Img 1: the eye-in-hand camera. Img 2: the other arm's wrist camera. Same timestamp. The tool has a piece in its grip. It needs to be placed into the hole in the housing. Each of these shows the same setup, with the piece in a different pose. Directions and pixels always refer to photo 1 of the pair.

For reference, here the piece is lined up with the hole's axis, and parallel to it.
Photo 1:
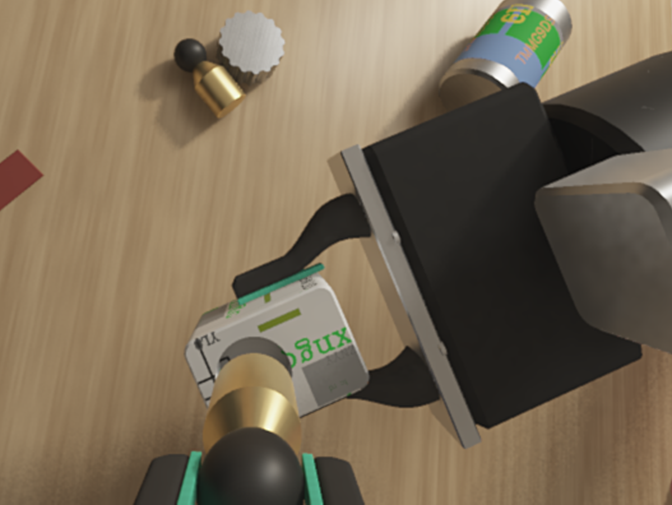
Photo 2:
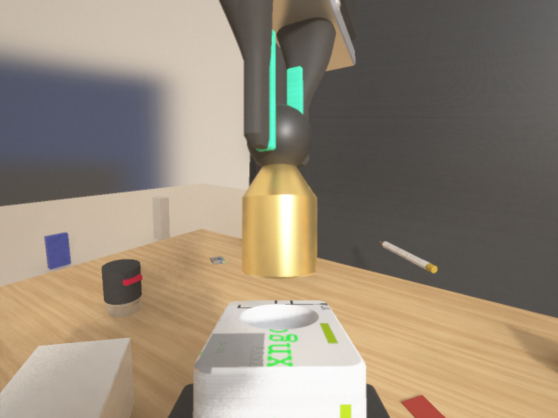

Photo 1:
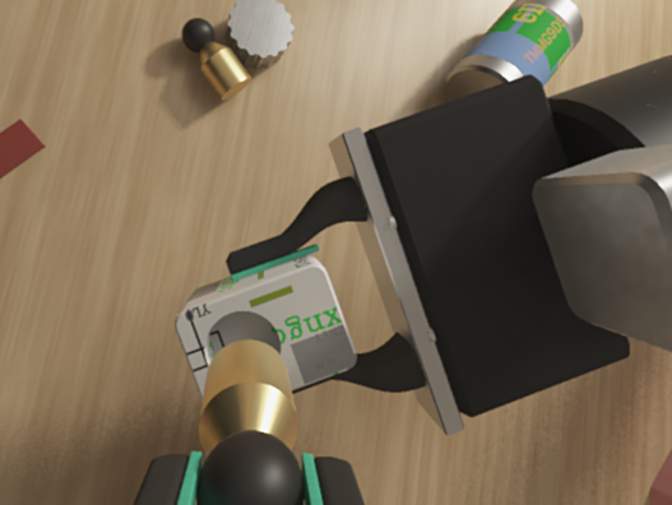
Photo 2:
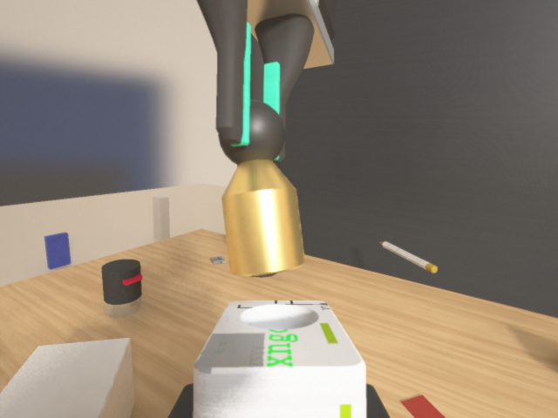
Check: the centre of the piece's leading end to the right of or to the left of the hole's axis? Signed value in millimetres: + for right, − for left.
2
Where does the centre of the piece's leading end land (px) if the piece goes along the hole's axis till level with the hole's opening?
(248, 358)

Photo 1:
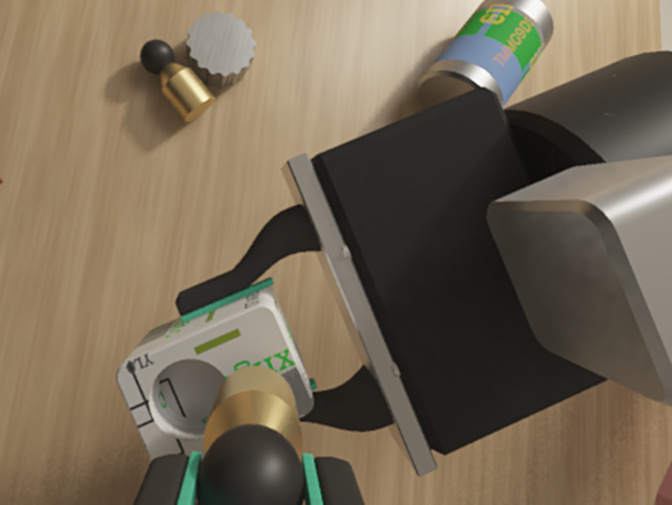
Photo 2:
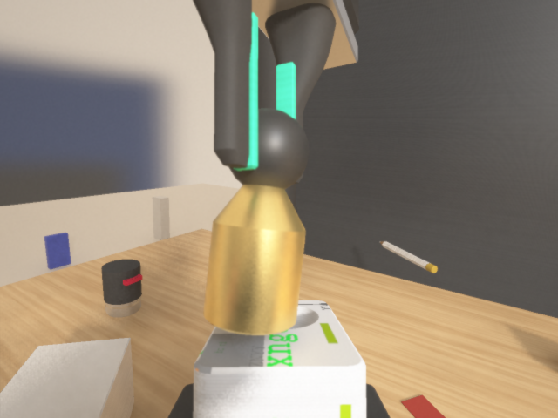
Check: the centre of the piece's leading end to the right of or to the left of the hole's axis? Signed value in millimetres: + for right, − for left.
15
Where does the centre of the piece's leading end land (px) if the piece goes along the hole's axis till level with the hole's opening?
(255, 399)
